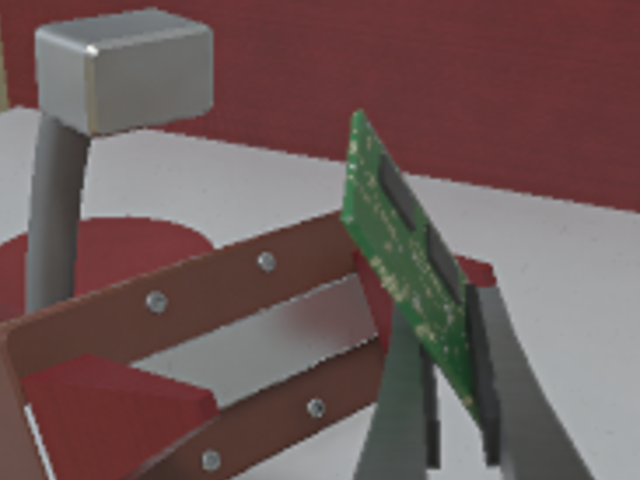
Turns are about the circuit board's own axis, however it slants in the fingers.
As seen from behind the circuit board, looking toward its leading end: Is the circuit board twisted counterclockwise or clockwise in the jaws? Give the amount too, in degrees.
29 deg counterclockwise
